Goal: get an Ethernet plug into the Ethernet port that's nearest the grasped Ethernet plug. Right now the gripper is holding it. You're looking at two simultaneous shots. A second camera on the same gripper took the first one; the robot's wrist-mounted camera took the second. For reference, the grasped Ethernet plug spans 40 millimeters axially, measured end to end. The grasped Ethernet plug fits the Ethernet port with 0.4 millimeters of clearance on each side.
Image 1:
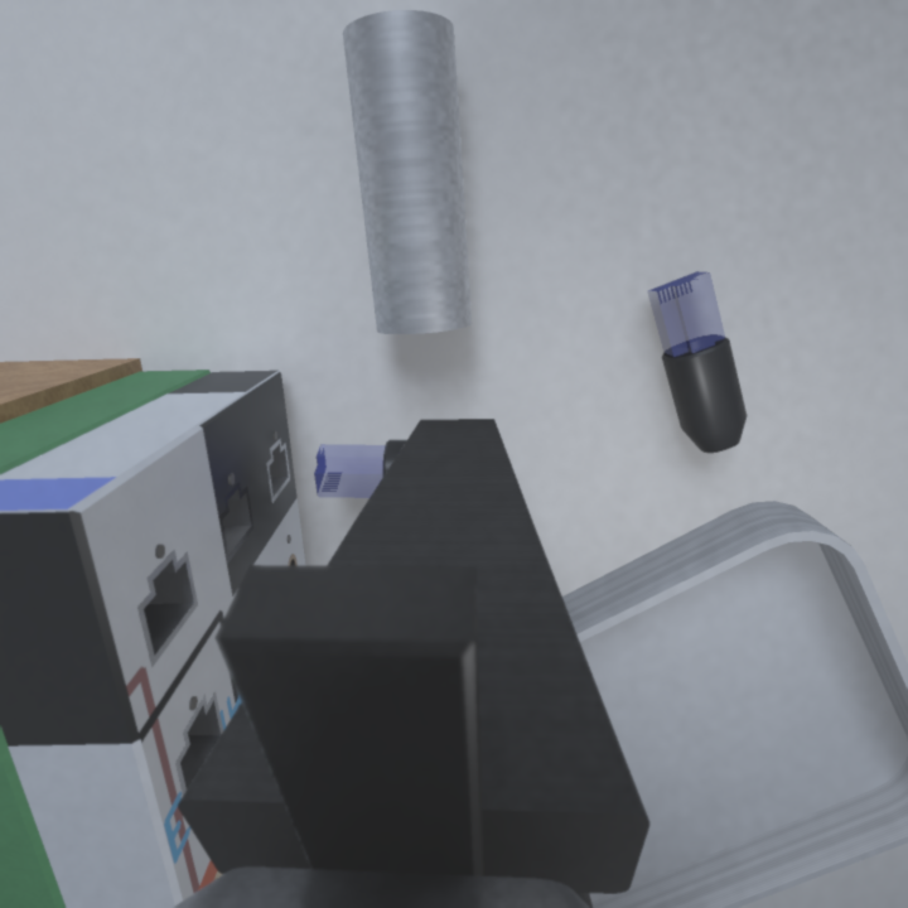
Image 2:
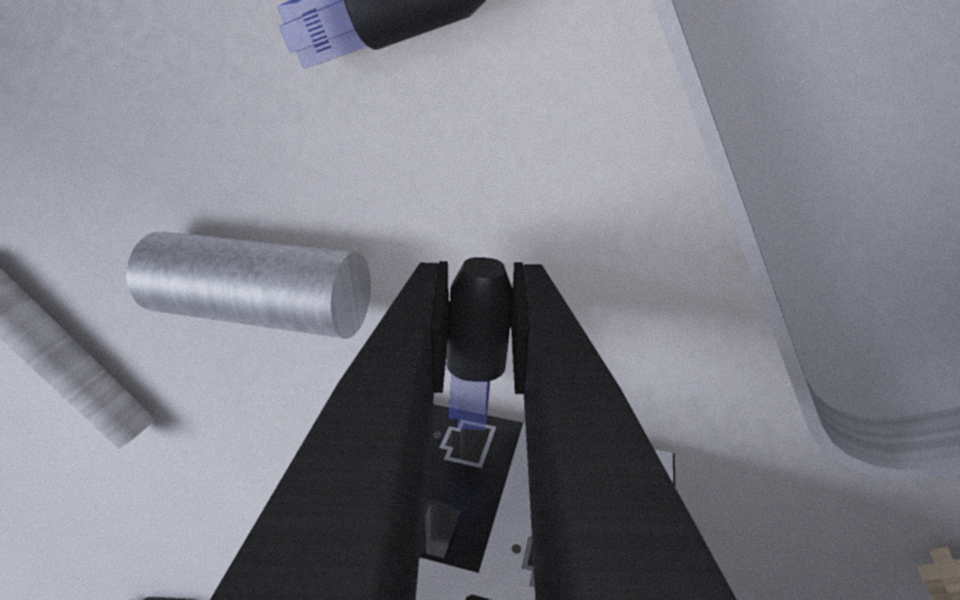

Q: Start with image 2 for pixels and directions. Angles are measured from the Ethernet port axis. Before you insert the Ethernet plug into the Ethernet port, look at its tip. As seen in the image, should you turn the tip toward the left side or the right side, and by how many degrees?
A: The right side, 2 degrees

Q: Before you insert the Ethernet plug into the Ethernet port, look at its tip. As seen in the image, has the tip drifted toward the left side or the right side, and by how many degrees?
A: The left side, 2 degrees

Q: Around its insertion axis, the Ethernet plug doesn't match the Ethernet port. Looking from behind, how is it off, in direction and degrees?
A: Counter-clockwise by 15°
